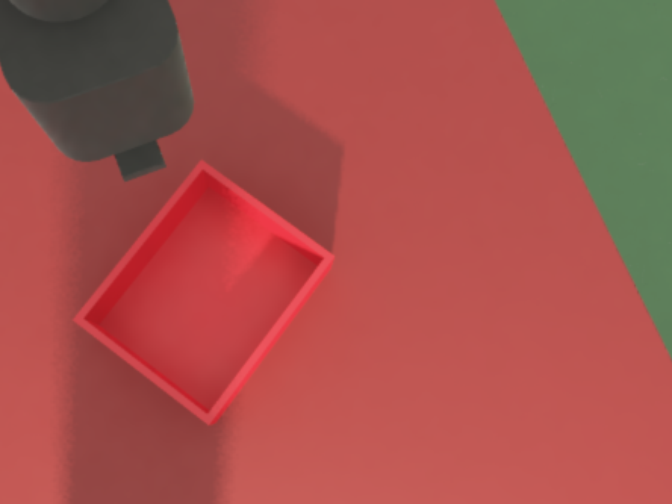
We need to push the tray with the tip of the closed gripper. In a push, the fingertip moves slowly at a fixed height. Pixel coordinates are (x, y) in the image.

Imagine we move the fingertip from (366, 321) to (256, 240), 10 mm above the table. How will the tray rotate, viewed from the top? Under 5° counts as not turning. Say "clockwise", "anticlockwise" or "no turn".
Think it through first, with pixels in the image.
In the image, it goes mostly left.
The center of mass is at (209, 294).
The push's line passes above the center of mass.
Pushing left, above the center of mass, turns it counterclockwise.
Answer: anticlockwise
